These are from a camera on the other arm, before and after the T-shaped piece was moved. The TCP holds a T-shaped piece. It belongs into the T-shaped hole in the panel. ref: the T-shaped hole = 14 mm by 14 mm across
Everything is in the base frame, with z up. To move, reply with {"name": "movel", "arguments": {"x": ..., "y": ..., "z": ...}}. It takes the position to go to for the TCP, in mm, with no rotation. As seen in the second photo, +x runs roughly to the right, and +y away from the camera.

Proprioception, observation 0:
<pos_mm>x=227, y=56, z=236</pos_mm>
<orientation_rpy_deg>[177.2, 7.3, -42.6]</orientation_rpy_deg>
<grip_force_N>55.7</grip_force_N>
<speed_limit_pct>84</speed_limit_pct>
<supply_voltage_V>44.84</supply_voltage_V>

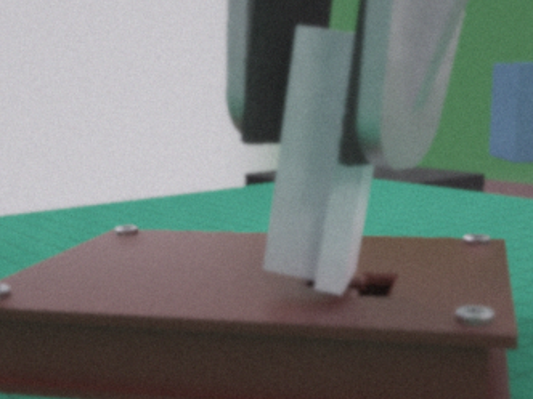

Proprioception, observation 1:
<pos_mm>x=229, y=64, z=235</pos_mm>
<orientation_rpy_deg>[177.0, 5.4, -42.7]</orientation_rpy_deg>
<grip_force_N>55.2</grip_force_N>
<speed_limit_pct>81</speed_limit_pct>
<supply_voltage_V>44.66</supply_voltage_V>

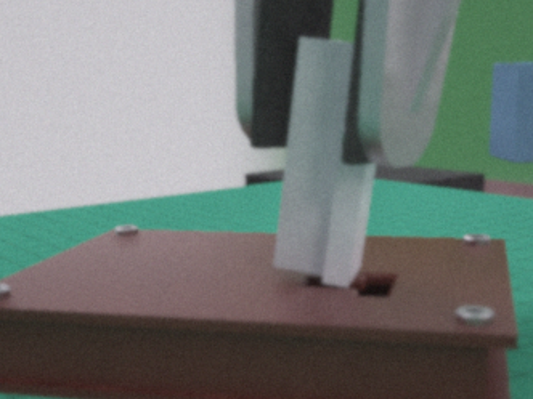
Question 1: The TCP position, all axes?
x=229, y=64, z=235
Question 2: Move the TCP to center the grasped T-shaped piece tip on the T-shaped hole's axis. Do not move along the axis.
{"name": "movel", "arguments": {"x": 234, "y": 59, "z": 235}}
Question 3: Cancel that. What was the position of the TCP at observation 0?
x=227, y=56, z=236
